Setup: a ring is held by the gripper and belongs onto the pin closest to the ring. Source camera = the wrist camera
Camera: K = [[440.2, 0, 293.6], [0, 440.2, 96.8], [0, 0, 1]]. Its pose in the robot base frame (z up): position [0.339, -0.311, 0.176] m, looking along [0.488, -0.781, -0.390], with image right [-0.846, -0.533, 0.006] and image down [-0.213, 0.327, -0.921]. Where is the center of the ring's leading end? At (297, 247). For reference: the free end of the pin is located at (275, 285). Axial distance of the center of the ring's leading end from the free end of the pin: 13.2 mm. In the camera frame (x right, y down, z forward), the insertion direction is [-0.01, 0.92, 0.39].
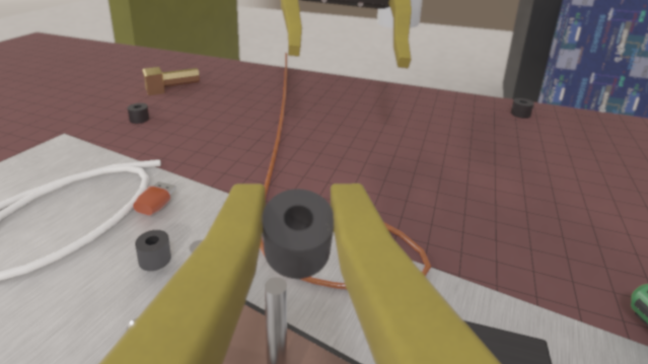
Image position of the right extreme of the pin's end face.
(287, 285)
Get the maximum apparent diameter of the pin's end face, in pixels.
23 px
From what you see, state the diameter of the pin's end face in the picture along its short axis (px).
18 px
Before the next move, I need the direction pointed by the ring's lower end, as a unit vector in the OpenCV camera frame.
[-0.02, 0.77, 0.64]
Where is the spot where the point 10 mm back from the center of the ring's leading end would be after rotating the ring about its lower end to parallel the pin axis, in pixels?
(297, 216)
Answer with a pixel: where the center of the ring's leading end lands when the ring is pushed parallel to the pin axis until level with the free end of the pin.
(296, 285)
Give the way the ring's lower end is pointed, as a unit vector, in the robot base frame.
[0.17, -0.23, -0.96]
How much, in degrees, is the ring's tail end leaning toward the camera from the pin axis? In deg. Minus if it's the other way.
17
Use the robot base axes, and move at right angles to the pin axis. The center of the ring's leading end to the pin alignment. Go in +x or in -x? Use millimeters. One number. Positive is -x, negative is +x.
-4.8
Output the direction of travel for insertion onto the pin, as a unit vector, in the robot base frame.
[0.00, 0.00, -1.00]
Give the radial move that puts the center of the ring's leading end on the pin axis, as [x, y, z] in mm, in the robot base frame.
[4.8, 3.0, 0.0]
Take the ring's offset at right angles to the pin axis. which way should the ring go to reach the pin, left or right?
left
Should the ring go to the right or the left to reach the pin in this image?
The left
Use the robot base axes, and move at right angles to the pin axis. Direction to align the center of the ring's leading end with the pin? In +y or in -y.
+y
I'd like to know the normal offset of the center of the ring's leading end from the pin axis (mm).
5.7 mm
